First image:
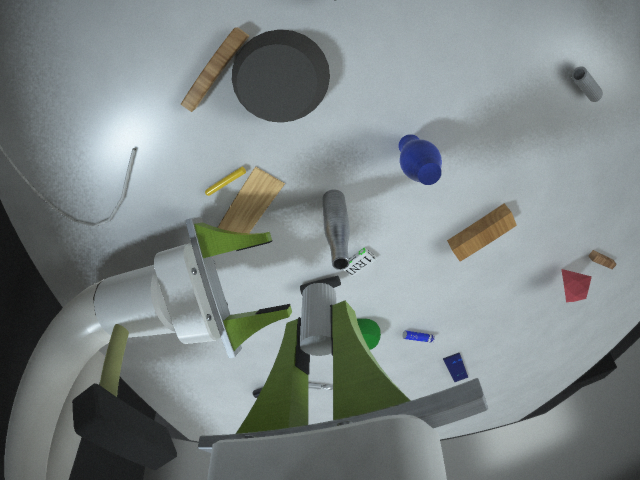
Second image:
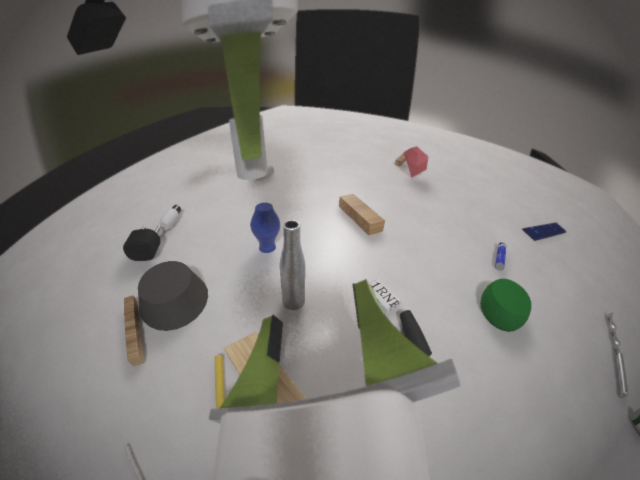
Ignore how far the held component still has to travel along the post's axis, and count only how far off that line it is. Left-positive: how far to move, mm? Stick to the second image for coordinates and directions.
-19 mm

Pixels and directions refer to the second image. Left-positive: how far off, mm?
19 mm

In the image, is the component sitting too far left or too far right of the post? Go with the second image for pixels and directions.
Left

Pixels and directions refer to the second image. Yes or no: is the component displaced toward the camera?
Yes

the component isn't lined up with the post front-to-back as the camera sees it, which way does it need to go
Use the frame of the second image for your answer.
back, away from the camera

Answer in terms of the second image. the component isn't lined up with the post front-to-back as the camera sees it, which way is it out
forward, toward the camera
